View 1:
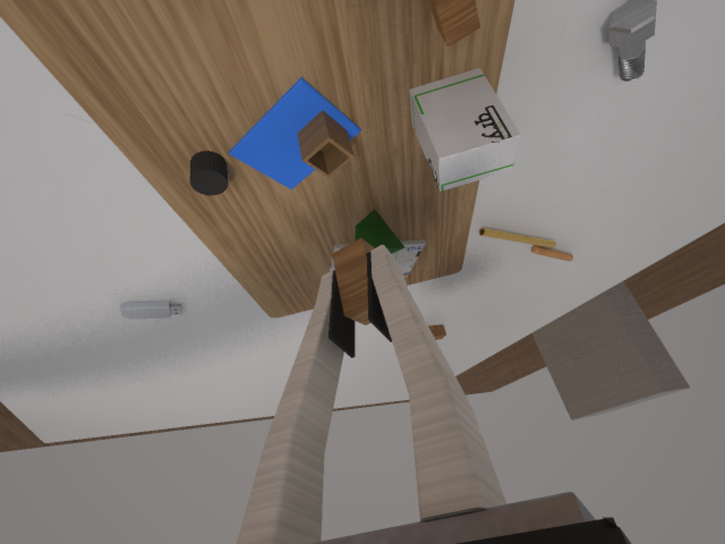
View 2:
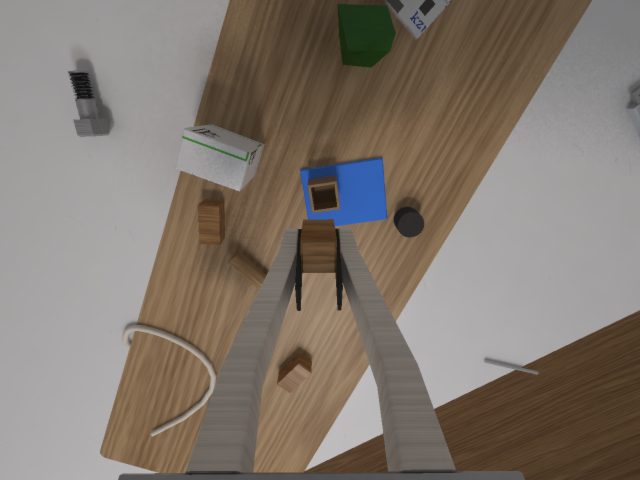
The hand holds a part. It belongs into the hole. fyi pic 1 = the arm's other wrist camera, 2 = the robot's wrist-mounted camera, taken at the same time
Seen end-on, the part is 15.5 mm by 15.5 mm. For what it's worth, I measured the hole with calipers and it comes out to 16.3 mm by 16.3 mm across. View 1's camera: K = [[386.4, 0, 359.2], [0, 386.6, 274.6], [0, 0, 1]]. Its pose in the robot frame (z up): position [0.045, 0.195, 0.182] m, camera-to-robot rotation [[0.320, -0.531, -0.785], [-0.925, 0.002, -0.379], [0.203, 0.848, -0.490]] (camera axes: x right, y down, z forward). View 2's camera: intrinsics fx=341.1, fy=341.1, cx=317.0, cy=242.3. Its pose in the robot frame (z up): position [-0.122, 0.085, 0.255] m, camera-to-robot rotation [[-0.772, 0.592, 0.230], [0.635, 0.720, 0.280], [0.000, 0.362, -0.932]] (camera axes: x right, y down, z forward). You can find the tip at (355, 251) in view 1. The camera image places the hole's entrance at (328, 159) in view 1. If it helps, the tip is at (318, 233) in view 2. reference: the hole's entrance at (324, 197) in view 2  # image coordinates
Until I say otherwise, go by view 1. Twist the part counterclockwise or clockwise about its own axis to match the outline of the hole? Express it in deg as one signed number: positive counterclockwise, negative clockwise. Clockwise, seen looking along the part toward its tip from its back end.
8
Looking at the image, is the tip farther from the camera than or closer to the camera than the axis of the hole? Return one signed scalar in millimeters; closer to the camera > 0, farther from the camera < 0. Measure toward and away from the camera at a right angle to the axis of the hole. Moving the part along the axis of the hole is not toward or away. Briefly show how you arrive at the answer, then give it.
View 1: tip at (355, 251), hole at (328, 159)
View 2: tip at (318, 233), hole at (324, 197)
Let g be the gap along the axis, d the offset away from view 1's camera, and s the offset to the right in view 1
s ≈ 2.3 mm
In view 1 it looks 40.5 mm out along the axis: 0.69 g + 0.73 d - 0.01 s = 40.5
In view 2 it looks 18.0 mm out along the axis: 0.24 g - 0.84 d - 0.48 s = 18.0
Solving: g = 63.6 mm, d = -4.6 mm
Answer: 4.6
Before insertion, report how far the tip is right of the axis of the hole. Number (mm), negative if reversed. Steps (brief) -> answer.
Tip at (355, 251), hole at (328, 159)
Gap along the axis ≈ 63.9 mm
Pushed straight in, it lands at (331, 151)
Its miss has a component of 4.4 px right
Scale that way ≈ 1.89 px/mm
Offset = 4.4 / 1.89 = 2.3 mm
Answer: 2.3
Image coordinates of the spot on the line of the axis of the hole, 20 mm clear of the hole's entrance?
(335, 186)
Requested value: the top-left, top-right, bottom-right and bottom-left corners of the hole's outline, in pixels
(307, 160), (329, 141), (349, 157), (328, 174)
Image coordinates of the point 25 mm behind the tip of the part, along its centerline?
(367, 300)
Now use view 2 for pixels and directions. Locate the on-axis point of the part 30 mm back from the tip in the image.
(318, 256)
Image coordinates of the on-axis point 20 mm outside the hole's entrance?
(324, 204)
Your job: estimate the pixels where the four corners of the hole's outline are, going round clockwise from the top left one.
(310, 187), (334, 184), (337, 207), (314, 210)
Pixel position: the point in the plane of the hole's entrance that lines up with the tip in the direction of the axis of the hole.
(318, 202)
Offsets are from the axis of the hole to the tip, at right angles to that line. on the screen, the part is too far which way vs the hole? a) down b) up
a
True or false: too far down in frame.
True
